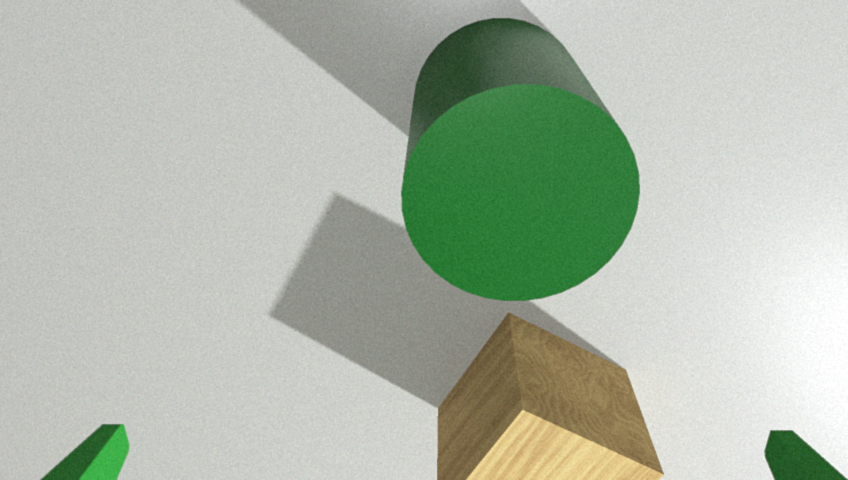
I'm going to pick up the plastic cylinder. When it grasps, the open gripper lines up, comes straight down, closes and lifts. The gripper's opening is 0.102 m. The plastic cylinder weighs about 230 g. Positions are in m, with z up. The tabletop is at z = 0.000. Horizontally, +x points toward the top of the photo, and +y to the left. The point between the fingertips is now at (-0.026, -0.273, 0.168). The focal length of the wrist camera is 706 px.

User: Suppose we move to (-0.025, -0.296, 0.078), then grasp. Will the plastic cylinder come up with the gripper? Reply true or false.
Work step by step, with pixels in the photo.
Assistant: Open fingertips: (341, 198) and (719, 199)
Their height above the table: 0.078 m
Way in: clear.
The fingers overlap it by 0.007 m from their tips.
Width at the pads: 0.061 m
Once gripped, the pads press on it head-on.
Weight: about 230 g
Center of mass: (506, 144), 0.002 m horizontally from the middle of where it's gripped
The pads can hold that.
Answer: true

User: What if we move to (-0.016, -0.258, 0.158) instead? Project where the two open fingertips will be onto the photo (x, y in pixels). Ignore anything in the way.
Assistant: (58, 342) and (667, 346)

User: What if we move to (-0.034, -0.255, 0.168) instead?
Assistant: (34, 471) and (648, 478)
